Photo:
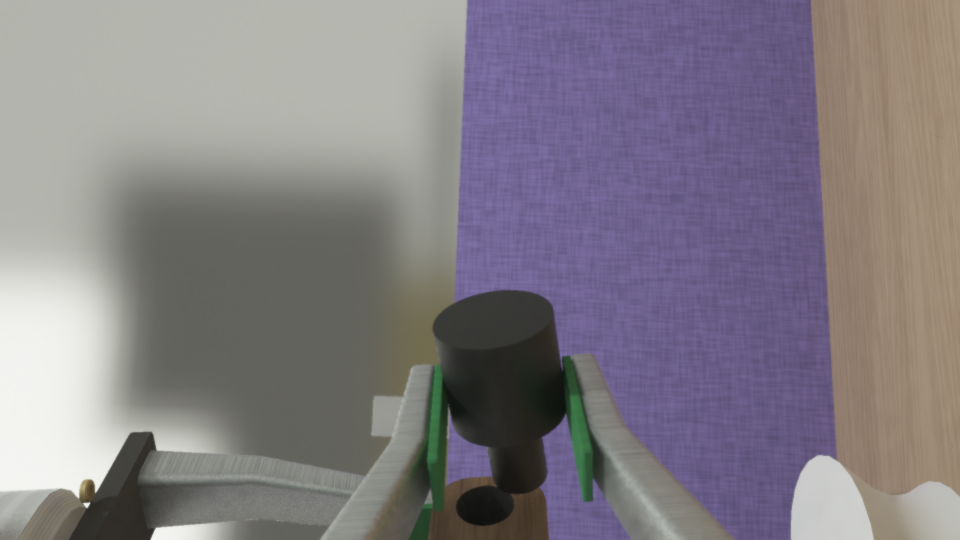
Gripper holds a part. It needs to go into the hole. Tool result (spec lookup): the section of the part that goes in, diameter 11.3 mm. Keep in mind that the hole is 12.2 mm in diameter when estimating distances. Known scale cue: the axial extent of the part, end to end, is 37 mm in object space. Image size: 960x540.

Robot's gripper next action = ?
Swing the part's back end 5° right, pivoting on its tip. Move the part 7.8 mm left. Then guide it straight in.
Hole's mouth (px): (485, 505)
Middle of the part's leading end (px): (520, 476)
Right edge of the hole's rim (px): (514, 502)
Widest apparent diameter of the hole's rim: 59 px
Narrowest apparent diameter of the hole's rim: 40 px
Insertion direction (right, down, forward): [0.08, 0.91, 0.40]
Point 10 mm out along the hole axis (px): (481, 466)
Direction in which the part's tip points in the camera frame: [0.16, 0.90, 0.40]
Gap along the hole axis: 6.8 mm
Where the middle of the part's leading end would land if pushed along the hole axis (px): (522, 502)
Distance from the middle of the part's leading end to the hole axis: 7.8 mm
